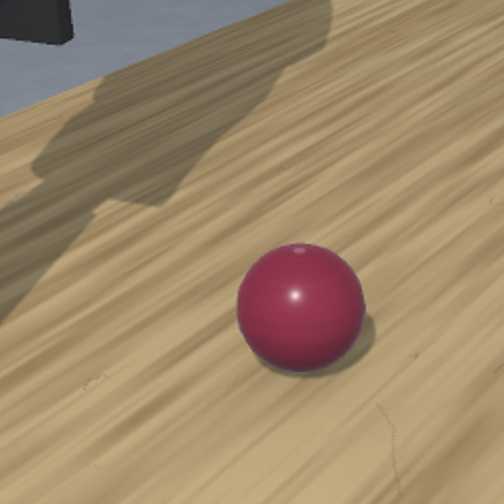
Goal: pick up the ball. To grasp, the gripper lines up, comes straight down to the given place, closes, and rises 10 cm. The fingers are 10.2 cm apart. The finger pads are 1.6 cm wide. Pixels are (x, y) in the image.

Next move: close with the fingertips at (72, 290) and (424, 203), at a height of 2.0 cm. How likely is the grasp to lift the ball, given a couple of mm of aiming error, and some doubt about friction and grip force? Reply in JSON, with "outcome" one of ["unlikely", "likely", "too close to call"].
{"outcome": "unlikely"}
